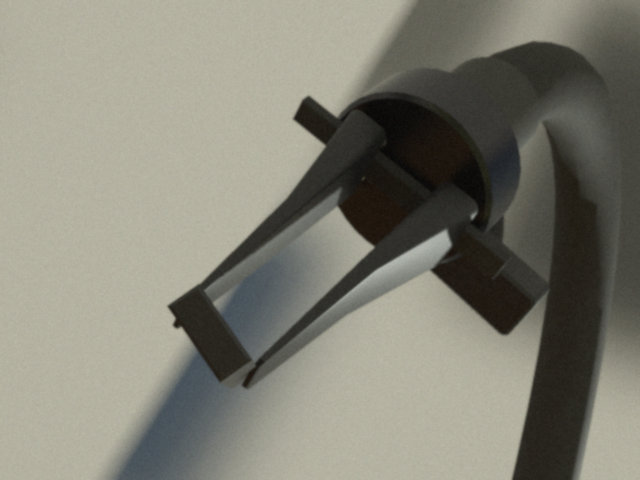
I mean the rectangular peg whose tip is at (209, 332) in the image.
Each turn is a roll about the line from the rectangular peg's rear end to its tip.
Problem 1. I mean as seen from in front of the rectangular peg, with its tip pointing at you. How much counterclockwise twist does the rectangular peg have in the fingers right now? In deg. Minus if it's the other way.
-14
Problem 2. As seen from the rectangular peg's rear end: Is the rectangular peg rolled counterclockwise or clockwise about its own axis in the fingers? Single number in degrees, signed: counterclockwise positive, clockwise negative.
14
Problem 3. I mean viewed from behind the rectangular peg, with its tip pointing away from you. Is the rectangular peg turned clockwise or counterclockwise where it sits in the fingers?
counterclockwise
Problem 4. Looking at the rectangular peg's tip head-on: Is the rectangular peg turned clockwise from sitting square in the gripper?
yes
